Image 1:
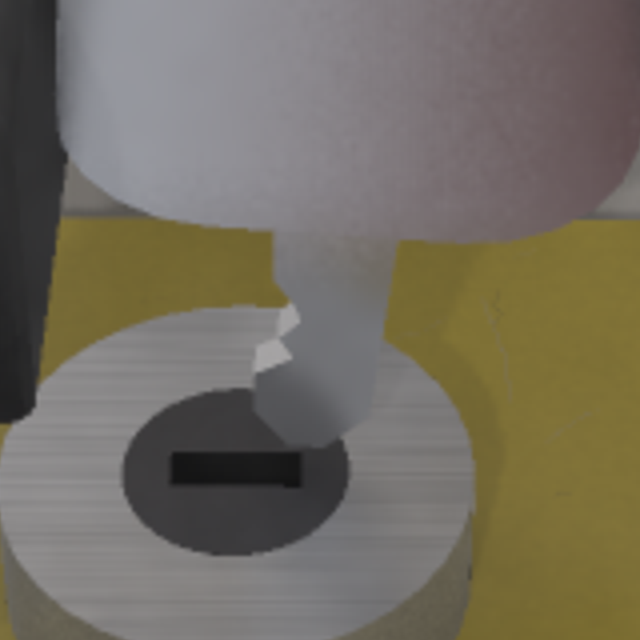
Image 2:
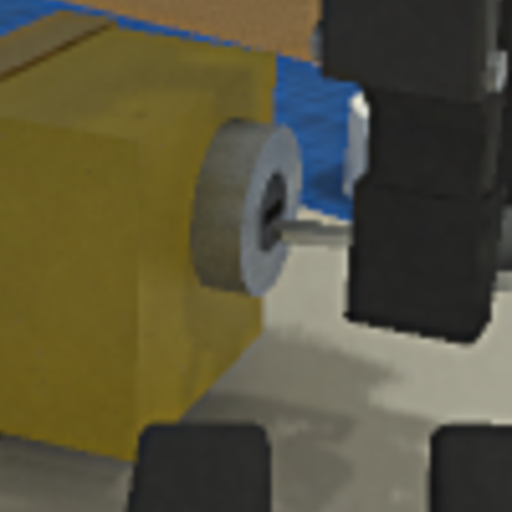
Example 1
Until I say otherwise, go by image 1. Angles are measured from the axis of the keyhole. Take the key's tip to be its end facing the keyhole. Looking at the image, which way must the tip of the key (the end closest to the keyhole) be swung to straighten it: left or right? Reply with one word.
right
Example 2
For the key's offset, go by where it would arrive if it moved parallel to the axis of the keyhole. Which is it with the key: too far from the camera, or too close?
Too far from the camera, 1.0 mm.
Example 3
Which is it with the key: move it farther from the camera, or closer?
Move it closer to the camera, 1.0 mm.
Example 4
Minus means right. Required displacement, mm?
3.8 mm
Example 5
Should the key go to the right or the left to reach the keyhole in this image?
The left
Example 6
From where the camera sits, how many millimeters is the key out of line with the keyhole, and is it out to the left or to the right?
3.8 mm, to the right
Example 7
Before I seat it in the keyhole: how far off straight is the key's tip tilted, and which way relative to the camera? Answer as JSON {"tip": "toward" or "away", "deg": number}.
{"tip": "away", "deg": 8}
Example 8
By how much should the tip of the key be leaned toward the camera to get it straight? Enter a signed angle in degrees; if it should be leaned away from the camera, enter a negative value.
8°
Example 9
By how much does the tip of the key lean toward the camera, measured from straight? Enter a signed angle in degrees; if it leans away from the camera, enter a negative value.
-8°
